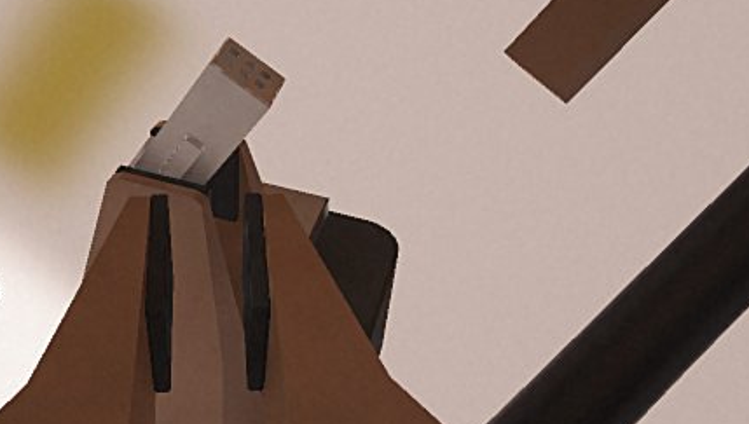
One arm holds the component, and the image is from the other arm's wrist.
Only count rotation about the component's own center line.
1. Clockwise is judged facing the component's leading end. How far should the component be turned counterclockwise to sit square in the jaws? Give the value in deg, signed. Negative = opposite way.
-3
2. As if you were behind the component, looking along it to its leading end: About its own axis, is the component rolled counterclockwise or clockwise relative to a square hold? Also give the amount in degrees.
3 deg clockwise
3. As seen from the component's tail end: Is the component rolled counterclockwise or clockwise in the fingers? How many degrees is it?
3 deg clockwise
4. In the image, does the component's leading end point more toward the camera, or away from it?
toward
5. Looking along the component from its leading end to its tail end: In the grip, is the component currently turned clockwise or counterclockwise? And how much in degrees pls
3 deg counterclockwise
